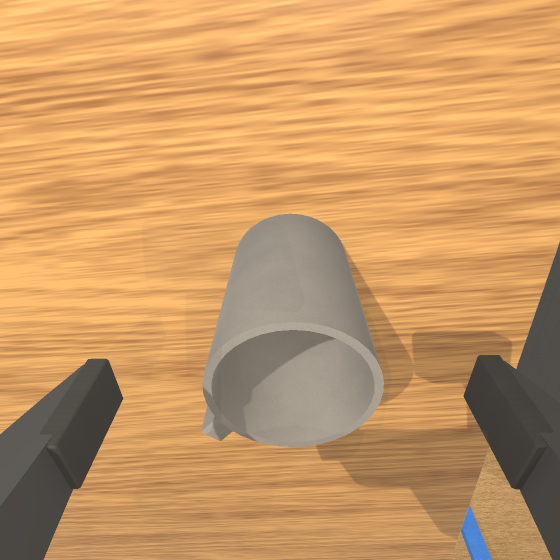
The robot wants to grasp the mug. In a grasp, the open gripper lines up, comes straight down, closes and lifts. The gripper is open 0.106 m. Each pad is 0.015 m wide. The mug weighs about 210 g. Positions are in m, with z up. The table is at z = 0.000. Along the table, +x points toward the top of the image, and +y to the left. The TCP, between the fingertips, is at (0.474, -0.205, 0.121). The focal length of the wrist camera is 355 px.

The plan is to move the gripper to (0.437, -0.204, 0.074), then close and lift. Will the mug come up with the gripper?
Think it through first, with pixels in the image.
Open fingertips: (173, 356) and (400, 354)
Their height above the table: 0.074 m
Way in: clear.
The fingers overlap it by 0.027 m from their tips.
Width at the pads: 0.069 m
Once gripped, the pads press on it head-on.
Weight: about 210 g
Center of mass: (283, 315), 0.006 m horizontally from the middle of where it's gripped
The pads can hold that.
Answer: Yes
